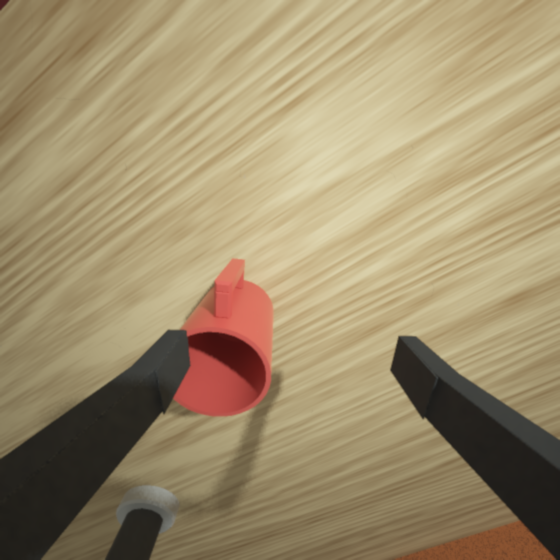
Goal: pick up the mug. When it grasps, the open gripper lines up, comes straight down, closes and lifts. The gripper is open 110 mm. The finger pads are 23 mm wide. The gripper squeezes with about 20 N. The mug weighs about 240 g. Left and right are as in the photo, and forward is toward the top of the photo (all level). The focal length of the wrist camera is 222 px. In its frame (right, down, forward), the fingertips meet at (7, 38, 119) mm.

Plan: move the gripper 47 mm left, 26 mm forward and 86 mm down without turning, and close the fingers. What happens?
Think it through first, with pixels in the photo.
Open fingertips: (168, 260) and (296, 264)
Their height above the table: 39 mm
Way in: clear.
The fingers overlap it by 46 mm from their tips.
Width at the pads: 11 mm
Once gripped, the pads press on it head-on.
Weight: about 240 g
Center of mass: (231, 327), 56 mm horizontally from the middle of where it's gripped
The pads can hold that.
Answer: It's held firmly, and lifts cleanly.
